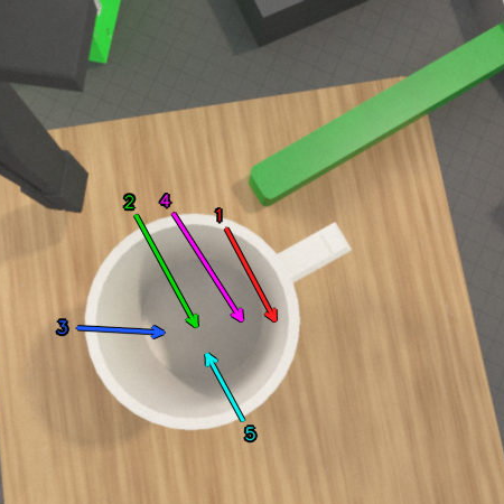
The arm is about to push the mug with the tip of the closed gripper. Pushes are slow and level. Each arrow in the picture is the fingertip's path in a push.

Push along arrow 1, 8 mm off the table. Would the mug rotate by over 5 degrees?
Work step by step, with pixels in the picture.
The push goes from (226, 229) to (274, 319).
In the picture, it goes mostly down.
The center of mass is at (211, 311).
The push's line passes right of the center of mass.
Pushing down, right of the center of mass, turns it clockwise.
Answer: Yes
